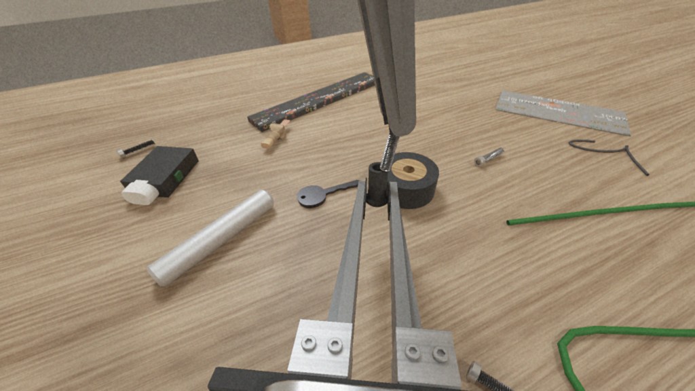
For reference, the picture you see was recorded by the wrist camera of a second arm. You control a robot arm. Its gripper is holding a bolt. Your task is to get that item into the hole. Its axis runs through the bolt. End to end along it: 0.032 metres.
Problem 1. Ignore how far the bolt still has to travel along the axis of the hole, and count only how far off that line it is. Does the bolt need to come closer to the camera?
No.
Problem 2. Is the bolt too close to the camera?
Yes.
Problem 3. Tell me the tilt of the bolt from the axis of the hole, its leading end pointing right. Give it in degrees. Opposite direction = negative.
-11
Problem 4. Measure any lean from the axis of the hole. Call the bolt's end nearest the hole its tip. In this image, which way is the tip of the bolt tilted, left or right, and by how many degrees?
Left, 11 degrees
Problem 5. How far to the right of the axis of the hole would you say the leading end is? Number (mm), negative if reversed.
4
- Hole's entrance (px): (378, 167)
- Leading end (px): (384, 168)
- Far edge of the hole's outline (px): (378, 164)
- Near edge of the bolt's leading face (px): (384, 171)
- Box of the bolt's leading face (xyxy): [379, 166, 389, 171]
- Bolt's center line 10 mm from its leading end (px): (389, 152)
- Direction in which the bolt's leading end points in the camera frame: [-0.18, 0.83, 0.52]
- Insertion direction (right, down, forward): [0.02, 0.78, 0.63]
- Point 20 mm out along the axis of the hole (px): (380, 135)
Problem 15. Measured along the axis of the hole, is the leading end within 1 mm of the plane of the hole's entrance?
Yes
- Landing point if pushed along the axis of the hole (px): (384, 170)
